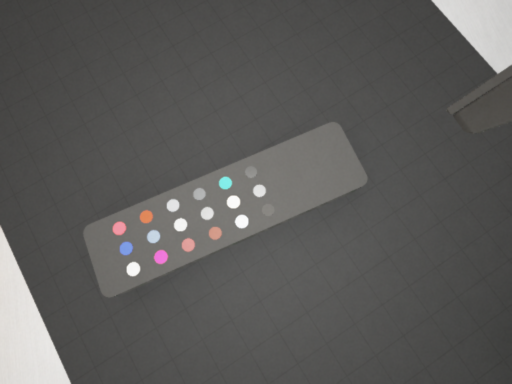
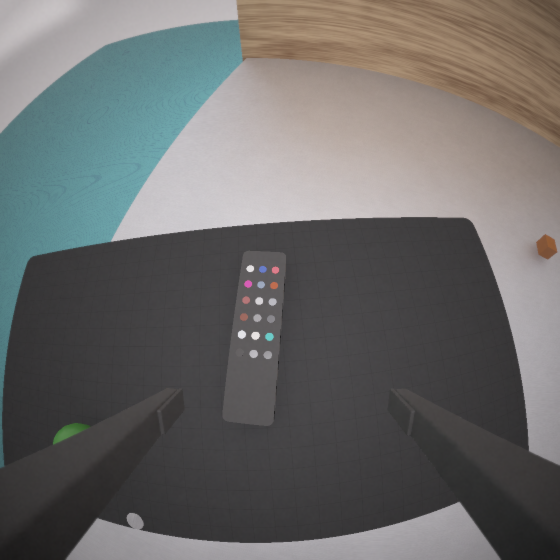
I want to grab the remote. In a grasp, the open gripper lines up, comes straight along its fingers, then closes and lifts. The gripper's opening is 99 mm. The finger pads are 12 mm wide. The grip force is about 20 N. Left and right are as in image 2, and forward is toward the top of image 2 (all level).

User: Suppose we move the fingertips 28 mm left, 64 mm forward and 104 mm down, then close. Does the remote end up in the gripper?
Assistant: Yes
